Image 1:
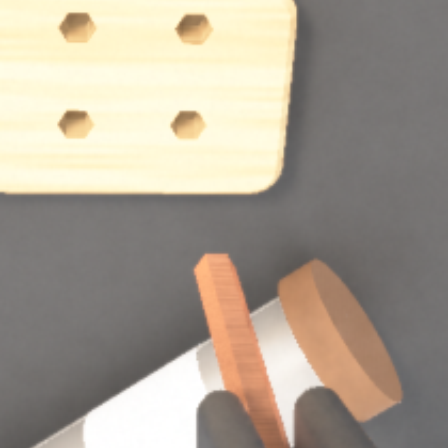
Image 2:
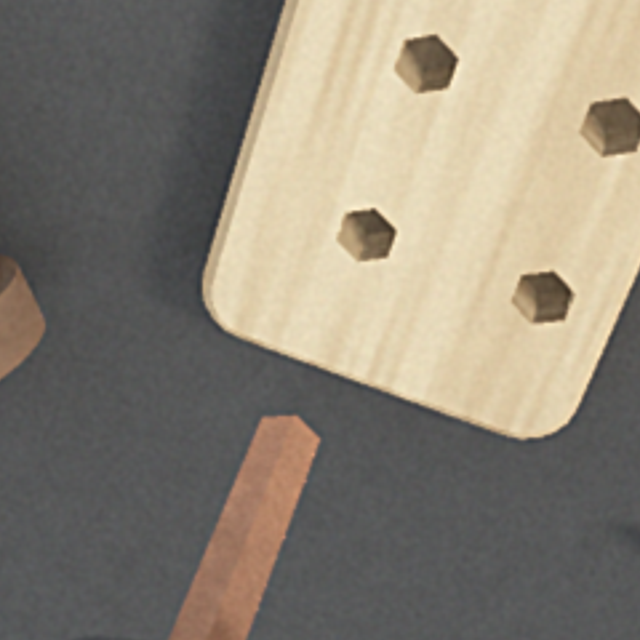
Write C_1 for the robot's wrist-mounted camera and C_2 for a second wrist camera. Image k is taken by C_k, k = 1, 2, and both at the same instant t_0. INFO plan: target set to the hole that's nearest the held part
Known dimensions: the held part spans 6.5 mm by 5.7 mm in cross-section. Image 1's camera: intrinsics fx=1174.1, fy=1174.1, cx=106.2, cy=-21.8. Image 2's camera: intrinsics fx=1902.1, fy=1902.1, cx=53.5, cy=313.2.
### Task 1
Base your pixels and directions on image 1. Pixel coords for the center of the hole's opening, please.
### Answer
[188, 125]
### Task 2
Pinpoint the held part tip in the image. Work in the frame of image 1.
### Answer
[214, 267]
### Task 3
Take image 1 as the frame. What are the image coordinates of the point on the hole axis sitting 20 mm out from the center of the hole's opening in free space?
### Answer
[198, 183]
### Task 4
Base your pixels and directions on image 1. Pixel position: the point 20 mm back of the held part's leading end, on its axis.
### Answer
[238, 353]
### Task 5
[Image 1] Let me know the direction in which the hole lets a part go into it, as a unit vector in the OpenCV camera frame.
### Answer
[-0.03, -0.40, 0.92]
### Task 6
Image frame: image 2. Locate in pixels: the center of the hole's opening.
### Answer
[366, 235]
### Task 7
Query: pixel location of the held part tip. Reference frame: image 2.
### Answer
[287, 439]
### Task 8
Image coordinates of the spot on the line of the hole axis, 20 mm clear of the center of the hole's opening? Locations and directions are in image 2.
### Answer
[330, 314]
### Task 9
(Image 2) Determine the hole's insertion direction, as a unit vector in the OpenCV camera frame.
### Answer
[0.32, -0.45, 0.83]
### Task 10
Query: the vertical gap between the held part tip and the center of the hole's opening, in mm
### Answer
45.0
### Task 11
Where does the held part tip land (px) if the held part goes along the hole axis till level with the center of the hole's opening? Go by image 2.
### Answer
[374, 238]
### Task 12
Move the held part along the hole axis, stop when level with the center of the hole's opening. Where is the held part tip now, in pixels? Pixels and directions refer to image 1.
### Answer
[188, 121]
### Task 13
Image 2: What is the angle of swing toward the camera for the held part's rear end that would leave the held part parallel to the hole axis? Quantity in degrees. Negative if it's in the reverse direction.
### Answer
4
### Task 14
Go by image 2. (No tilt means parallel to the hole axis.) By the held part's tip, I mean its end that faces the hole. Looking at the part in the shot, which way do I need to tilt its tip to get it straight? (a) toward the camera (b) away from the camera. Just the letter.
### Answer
b
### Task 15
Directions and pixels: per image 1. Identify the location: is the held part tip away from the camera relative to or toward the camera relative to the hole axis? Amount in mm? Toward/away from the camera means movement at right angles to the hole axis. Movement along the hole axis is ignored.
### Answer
1.0 mm toward
